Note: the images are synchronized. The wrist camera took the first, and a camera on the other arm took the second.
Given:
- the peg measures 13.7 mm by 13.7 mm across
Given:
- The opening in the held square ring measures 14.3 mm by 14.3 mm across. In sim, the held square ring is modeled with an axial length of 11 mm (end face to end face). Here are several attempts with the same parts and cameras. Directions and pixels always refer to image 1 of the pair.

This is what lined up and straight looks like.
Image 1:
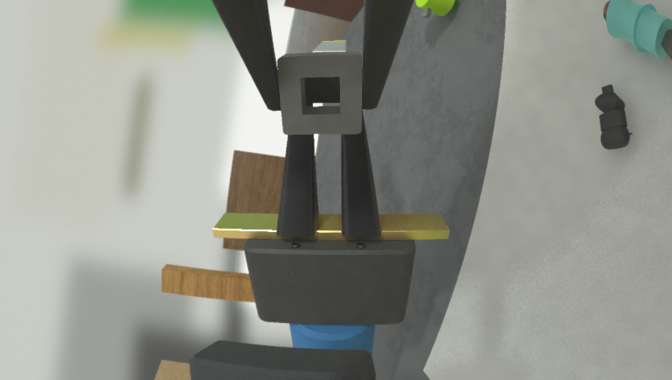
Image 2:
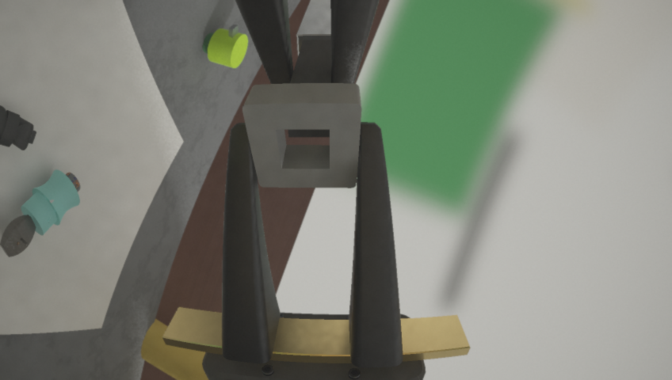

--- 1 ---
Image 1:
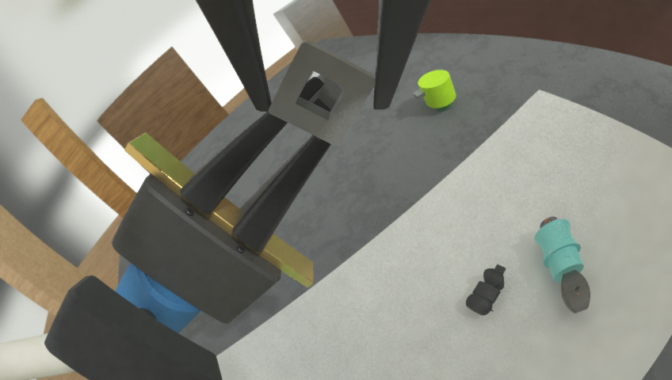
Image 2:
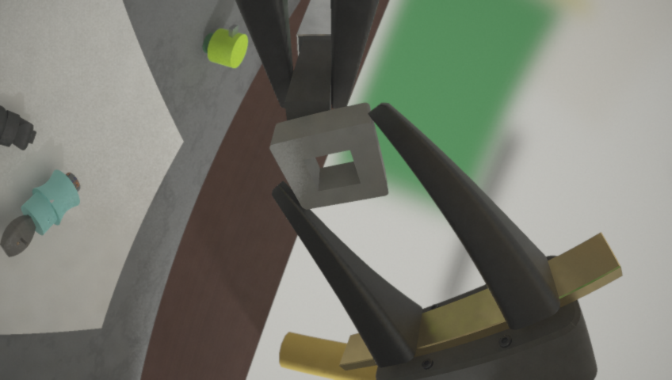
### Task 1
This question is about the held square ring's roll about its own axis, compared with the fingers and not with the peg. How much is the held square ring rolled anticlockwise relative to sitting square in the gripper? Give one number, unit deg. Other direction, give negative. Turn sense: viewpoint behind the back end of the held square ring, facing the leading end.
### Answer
-29.6

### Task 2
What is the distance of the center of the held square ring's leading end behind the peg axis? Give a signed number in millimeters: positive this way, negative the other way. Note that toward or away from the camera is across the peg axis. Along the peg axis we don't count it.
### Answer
-13.6

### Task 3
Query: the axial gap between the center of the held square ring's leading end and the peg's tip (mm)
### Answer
0.9 mm

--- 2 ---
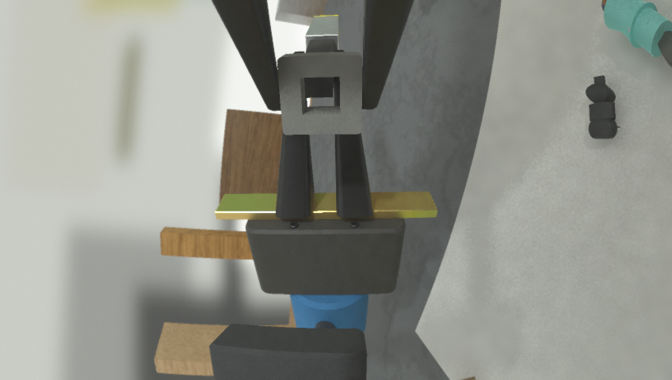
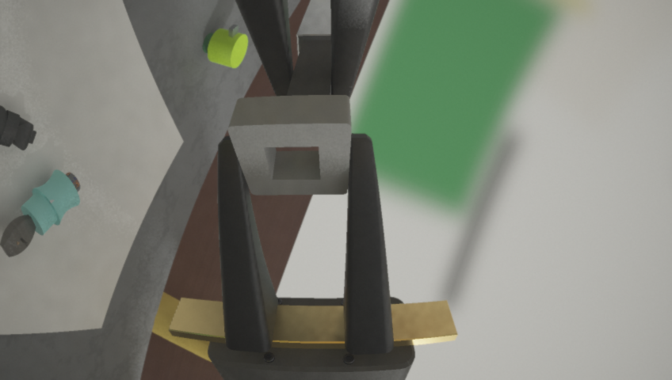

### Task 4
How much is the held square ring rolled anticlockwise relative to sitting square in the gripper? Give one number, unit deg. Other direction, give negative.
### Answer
0.0

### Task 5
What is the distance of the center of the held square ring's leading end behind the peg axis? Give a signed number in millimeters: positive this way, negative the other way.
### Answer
-0.6

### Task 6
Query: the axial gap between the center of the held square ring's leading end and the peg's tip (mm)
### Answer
7.7 mm

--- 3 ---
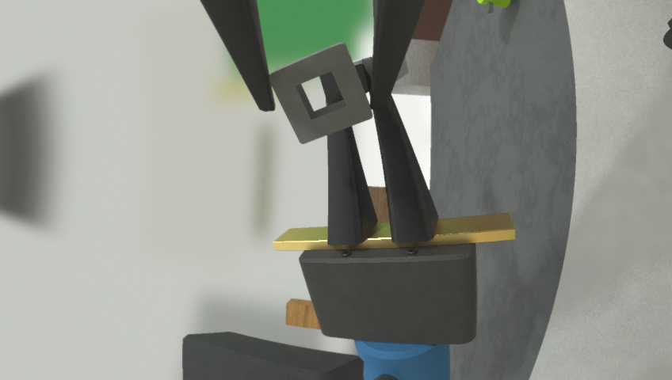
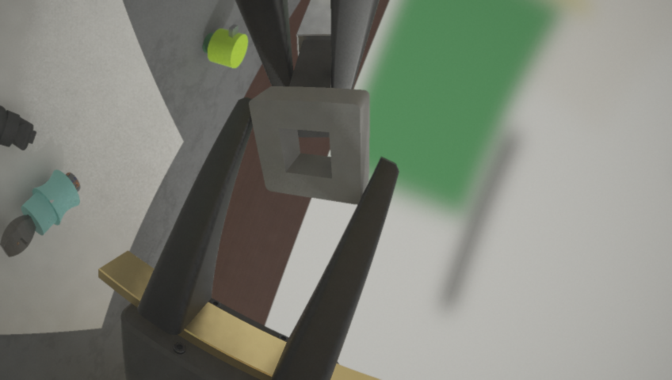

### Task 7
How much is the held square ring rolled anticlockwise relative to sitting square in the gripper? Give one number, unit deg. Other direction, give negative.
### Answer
21.4

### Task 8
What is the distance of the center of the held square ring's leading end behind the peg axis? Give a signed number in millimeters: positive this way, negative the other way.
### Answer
3.8

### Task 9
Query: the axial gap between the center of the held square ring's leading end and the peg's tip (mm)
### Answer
6.7 mm

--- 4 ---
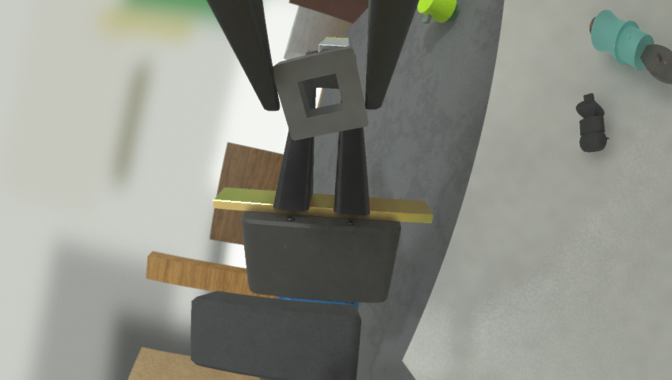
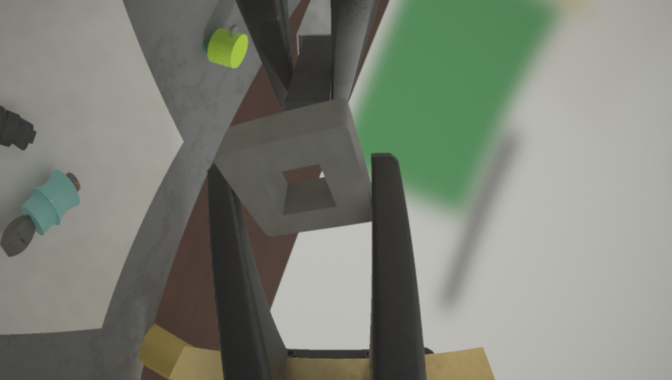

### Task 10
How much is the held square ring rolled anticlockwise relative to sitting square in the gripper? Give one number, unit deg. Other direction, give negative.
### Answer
11.3

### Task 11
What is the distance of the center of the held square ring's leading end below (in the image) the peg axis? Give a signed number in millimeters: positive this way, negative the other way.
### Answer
2.5

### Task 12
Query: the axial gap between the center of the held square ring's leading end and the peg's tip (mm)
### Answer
21.9 mm

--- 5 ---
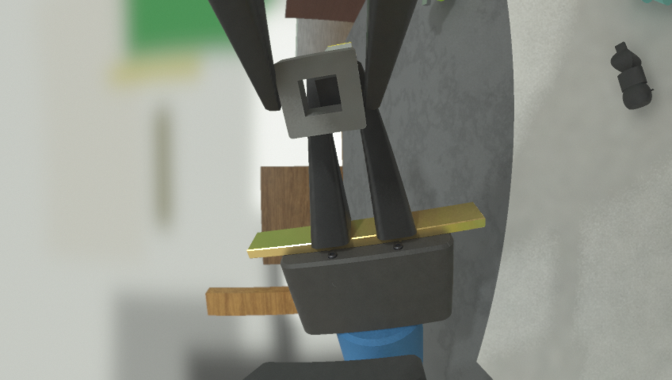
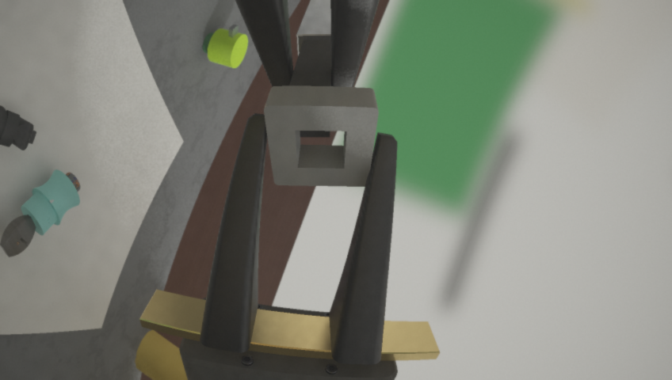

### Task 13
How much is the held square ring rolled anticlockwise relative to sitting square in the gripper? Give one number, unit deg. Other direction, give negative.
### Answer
8.6

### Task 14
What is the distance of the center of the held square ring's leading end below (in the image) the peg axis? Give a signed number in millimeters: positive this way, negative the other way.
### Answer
-1.7

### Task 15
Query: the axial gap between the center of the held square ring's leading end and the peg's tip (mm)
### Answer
0.5 mm
